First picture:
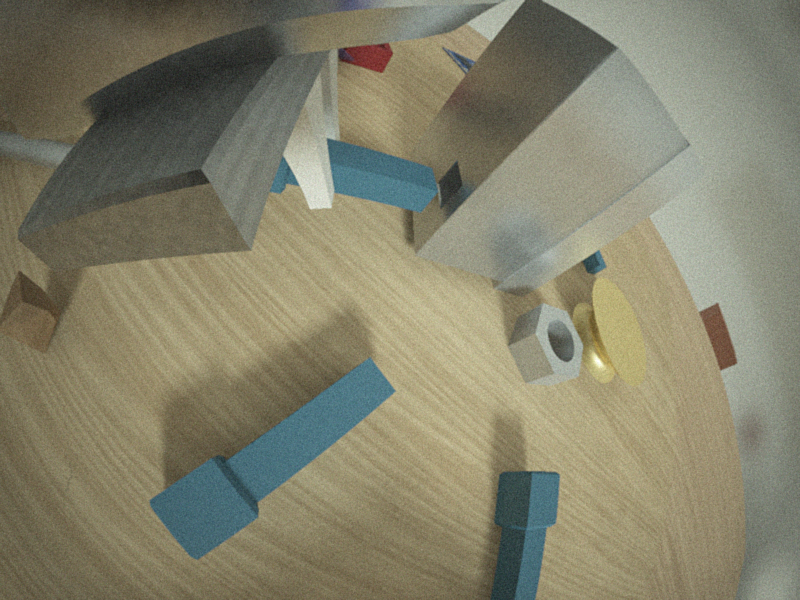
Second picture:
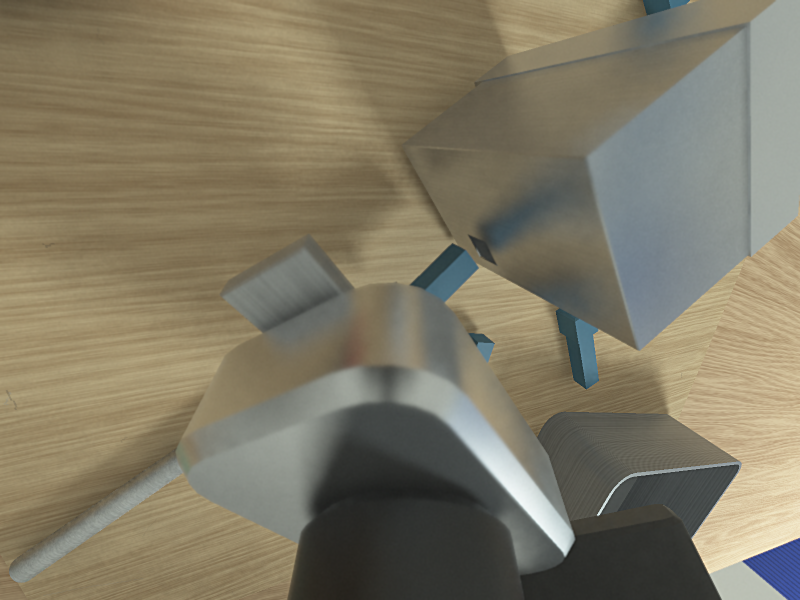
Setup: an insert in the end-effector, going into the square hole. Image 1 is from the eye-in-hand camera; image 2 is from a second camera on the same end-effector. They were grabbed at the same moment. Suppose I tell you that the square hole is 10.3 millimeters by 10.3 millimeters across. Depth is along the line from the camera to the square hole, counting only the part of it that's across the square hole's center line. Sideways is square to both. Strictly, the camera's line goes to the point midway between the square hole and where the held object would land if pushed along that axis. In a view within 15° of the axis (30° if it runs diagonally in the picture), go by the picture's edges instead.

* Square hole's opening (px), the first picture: (449,184)
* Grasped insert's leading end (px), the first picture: (426,190)
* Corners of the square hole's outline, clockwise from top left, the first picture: (456,161), (461,185), (441,208), (437,183)
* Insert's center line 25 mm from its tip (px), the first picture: (342,168)
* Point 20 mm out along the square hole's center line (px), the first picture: (384,159)
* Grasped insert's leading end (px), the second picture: (465,255)
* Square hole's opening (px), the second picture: (482,249)
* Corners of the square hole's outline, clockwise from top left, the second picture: (468,235), (485,242), (496,265), (480,256)
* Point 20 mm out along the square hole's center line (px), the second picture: (438,285)
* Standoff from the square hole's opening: 5 mm
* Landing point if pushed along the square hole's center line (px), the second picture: (475,247)
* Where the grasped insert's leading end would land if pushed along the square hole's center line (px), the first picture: (440,195)
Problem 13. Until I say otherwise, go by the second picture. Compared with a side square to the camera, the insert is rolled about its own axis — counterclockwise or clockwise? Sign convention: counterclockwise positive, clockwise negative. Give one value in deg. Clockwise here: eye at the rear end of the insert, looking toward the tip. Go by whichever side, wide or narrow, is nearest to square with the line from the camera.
-34.4
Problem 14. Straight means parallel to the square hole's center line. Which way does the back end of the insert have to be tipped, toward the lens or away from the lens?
Toward the lens
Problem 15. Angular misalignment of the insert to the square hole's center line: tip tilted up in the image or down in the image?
Up
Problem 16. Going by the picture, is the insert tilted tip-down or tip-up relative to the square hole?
tip-up
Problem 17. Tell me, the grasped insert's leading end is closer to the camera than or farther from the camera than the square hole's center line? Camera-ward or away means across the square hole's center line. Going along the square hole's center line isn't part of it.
Farther
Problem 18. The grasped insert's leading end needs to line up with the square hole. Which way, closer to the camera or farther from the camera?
Closer
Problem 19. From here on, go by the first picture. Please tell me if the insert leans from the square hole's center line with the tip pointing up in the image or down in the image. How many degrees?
Up, 3.7°
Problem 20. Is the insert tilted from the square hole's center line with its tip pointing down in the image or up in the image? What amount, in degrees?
Up, 3.7°
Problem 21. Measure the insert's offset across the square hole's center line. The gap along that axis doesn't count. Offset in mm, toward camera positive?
-3 mm
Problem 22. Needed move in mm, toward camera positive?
3 mm
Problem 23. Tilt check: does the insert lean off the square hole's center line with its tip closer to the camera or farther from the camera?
Farther
